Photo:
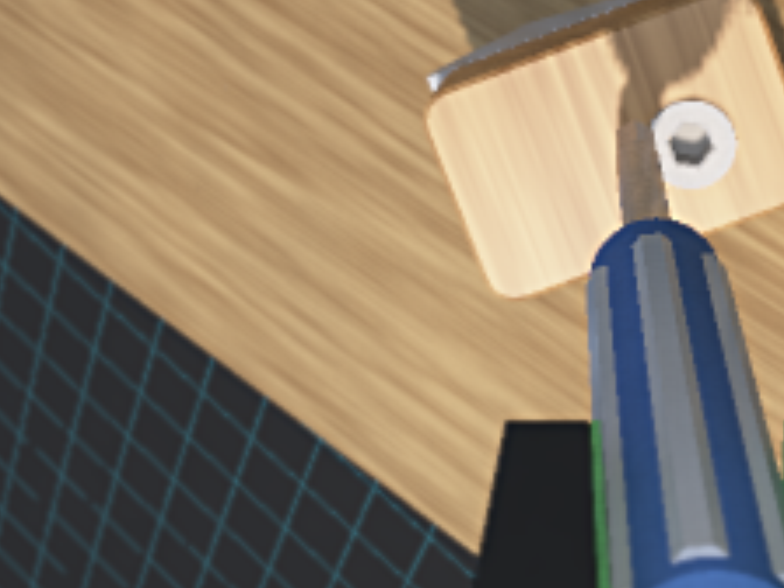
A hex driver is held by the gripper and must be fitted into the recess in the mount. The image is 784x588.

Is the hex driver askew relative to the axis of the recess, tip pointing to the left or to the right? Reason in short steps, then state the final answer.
Tip at [634, 139]
50 mm back along its center line: [654, 271]
If it were straight, that would be at [633, 225]
The difference has a component of 21.1 px to the right
At about 9.4 px/mm, that's 21.1 / 9.4 = 2.2 mm
Its rear end leans asin(2.2 / 50) = 3° that way, so its tip points to the left
=> left
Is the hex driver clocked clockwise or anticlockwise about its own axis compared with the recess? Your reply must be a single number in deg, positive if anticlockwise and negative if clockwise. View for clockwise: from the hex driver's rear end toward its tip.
-21
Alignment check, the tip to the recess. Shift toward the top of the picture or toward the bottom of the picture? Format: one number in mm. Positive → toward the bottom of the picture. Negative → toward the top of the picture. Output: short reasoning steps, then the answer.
Tip at [634, 139], recess at [691, 145]
Gap along the axis ≈ 3.5 mm
Pushed straight in, it lands at [634, 134]
Its miss has a component of 10.1 px toward the top of the picture
Scale that way ≈ 7.3 px/mm
Offset = 10.1 / 7.3 = 1.4 mm
=> 1.4
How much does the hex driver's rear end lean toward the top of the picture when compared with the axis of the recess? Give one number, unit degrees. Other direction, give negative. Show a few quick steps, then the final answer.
Tip at [634, 139]
50 mm back along its center line: [654, 271]
If it were straight, that would be at [633, 225]
The difference has a component of 46.2 px toward the bottom of the picture
At about 9.12 px/mm, that's 46.2 / 9.12 = 5.1 mm
Its rear end leans asin(5.1 / 50) = 6° that way, so its tip points toward the top of the picture
=> -6
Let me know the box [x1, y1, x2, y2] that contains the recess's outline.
[670, 124, 712, 165]
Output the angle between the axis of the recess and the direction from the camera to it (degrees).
11
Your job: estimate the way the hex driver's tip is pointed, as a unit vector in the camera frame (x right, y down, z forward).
[0.00, -0.31, 0.95]
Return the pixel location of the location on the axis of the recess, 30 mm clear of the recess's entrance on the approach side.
[698, 192]
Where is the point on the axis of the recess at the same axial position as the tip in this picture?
[691, 150]
